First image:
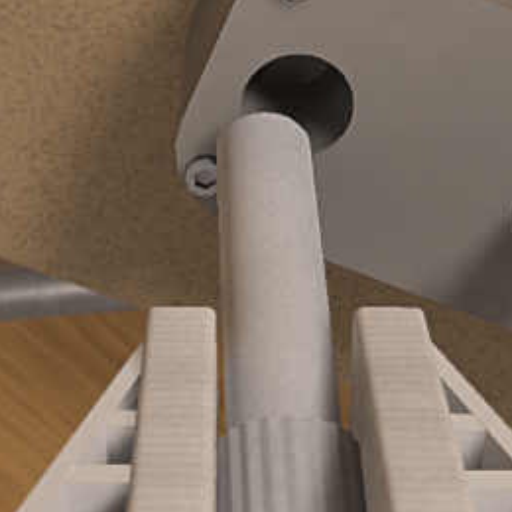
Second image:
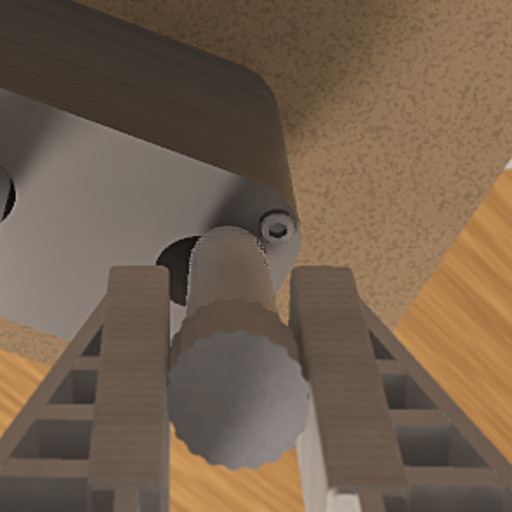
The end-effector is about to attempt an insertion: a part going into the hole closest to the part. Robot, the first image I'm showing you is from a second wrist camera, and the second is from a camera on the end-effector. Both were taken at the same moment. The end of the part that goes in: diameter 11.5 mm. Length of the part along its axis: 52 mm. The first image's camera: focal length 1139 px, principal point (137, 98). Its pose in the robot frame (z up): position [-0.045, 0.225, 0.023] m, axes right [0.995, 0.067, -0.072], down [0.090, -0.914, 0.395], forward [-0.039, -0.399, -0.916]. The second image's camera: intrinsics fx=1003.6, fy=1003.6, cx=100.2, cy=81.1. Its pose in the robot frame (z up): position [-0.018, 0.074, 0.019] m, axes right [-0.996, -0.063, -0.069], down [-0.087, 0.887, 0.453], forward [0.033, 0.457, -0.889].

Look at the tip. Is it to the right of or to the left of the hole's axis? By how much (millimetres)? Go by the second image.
right, 4.5 mm
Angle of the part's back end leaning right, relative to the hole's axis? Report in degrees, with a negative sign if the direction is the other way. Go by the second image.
-0.7
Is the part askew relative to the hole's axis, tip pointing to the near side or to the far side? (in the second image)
far side
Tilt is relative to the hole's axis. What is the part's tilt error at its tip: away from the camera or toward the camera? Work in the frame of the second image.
The tip is off by 22.0° away from the camera.
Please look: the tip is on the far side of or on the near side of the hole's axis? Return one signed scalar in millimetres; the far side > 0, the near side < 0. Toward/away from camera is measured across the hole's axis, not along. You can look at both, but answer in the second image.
-3.6
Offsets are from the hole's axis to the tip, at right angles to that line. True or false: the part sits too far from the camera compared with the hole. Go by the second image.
False
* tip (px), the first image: (262, 141)
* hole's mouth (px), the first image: (297, 106)
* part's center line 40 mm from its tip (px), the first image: (284, 440)
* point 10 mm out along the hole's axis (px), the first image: (301, 141)
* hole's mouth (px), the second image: (199, 273)
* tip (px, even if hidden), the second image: (228, 261)
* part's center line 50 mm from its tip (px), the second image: (236, 393)
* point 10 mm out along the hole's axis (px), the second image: (200, 316)
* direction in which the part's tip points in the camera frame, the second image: [0.11, -0.09, 0.99]
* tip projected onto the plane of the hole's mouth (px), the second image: (227, 253)
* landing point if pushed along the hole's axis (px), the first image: (261, 134)
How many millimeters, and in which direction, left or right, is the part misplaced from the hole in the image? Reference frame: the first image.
4.7 mm, left
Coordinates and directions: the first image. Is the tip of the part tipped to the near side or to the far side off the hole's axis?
near side
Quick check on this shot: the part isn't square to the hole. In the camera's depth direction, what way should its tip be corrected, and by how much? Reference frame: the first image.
Away from the camera, 22.0°
